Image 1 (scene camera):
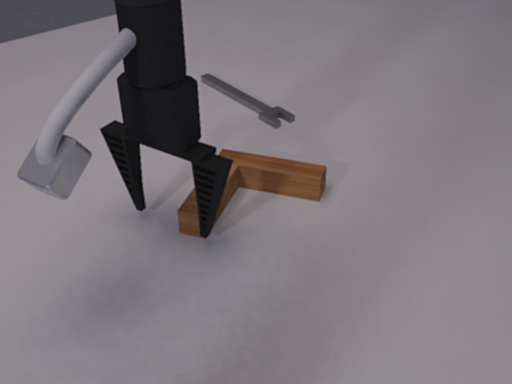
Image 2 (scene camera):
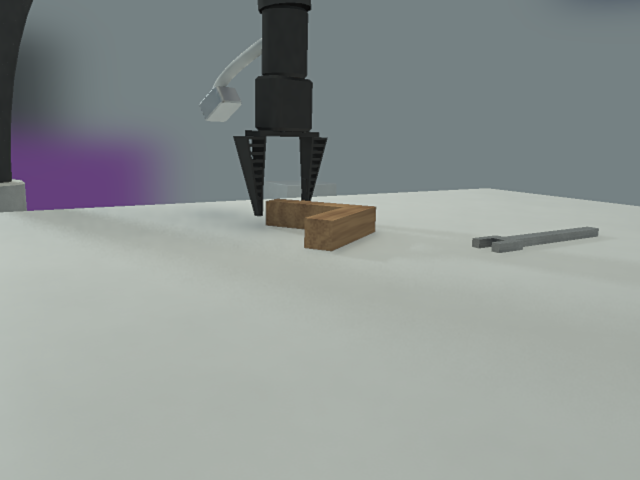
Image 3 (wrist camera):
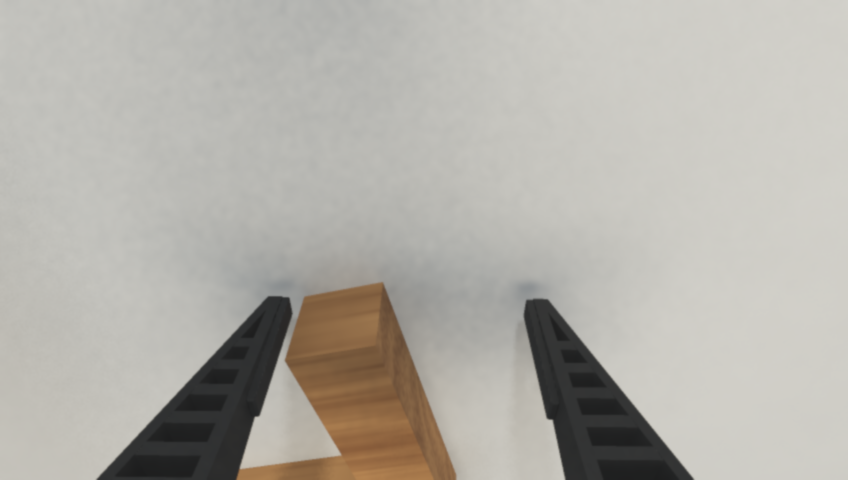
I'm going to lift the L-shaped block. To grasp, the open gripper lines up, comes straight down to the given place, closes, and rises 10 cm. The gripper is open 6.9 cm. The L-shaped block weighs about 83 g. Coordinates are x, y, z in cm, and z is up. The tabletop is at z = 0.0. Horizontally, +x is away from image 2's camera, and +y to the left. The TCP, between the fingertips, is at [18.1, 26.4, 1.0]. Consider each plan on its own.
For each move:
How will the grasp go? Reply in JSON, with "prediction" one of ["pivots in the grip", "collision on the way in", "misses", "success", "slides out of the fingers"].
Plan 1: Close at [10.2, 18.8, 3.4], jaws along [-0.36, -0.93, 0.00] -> {"prediction": "misses"}
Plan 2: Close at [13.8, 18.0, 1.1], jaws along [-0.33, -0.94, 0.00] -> {"prediction": "collision on the way in"}
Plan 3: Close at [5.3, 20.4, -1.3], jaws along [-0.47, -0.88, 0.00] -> {"prediction": "collision on the way in"}
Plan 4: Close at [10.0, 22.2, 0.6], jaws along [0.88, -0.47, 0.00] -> {"prediction": "collision on the way in"}
